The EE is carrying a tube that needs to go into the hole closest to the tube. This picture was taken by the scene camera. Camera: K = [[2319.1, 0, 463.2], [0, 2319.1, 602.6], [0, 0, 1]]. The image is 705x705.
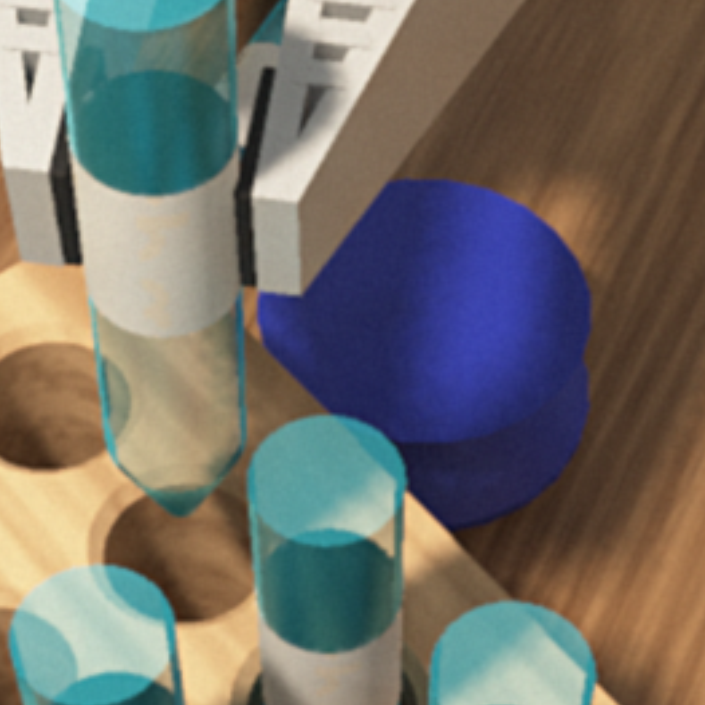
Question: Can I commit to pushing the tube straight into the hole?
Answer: Yes. It's lined up and straight, so guide it straight in.
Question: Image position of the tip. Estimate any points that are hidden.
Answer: [181, 503]
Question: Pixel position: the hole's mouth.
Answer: [185, 544]
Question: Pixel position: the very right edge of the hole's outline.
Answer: [268, 534]
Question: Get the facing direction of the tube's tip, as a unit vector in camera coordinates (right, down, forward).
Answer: [-0.06, 0.51, 0.85]
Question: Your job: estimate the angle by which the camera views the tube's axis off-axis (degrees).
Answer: 34°
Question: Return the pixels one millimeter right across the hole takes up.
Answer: 9.2
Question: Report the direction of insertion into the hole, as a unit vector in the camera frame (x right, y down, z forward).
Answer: [-0.04, 0.52, 0.85]
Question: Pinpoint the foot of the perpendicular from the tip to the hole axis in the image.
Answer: [179, 495]
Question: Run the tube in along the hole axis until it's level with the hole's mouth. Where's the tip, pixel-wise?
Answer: [187, 551]
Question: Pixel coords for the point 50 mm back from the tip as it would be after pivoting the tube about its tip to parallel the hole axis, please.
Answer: [142, 185]
